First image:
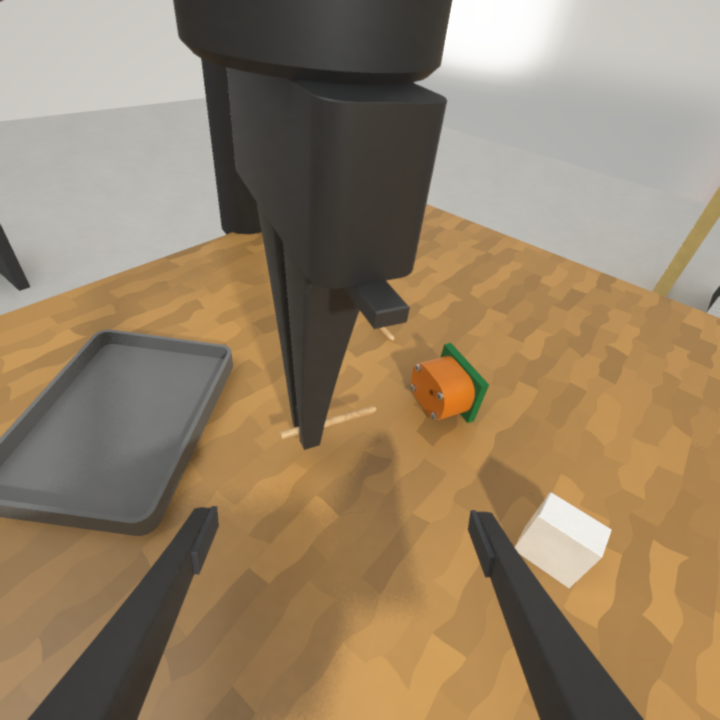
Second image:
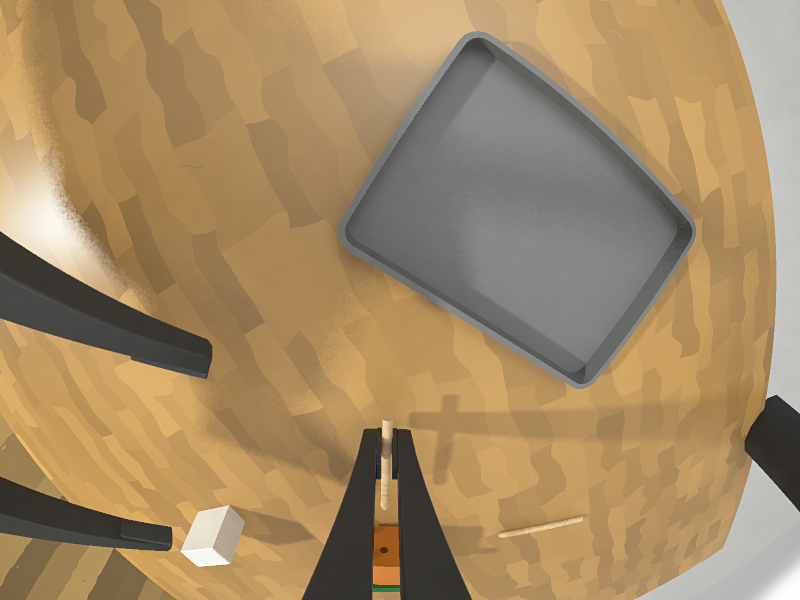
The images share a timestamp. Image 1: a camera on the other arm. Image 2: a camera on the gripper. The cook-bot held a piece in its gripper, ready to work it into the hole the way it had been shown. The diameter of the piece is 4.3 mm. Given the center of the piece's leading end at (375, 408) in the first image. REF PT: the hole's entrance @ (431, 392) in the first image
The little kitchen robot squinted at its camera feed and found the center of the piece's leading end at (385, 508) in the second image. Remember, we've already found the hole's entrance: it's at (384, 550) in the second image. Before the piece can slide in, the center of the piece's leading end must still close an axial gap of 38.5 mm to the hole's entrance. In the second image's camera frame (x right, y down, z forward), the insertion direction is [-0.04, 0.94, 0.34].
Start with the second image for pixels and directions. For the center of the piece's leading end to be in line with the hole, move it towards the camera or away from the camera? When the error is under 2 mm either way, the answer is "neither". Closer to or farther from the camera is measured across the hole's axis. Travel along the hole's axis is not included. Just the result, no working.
neither
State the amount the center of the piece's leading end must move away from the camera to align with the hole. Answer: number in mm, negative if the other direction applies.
0.0
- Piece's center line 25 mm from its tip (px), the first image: (335, 420)
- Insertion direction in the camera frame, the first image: [0.90, -0.21, 0.37]
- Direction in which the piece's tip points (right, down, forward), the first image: [0.90, -0.21, 0.37]
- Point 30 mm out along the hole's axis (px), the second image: (384, 518)
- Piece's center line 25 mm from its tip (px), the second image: (386, 473)
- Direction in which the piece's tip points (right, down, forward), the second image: [-0.04, 0.94, 0.34]
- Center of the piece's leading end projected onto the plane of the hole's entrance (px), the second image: (384, 550)
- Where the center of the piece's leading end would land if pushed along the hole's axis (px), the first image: (431, 392)
